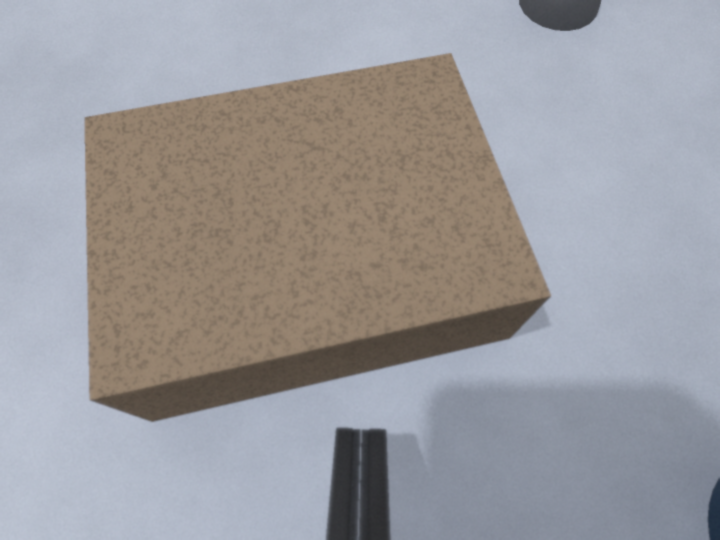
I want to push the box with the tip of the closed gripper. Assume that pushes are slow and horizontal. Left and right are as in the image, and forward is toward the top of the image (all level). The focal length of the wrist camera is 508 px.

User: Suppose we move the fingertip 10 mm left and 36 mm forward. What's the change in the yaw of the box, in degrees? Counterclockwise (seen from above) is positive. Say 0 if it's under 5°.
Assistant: 0

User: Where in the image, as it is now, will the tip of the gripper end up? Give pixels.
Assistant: [321, 295]

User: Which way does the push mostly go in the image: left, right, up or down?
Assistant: up

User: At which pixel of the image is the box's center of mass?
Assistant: [305, 232]
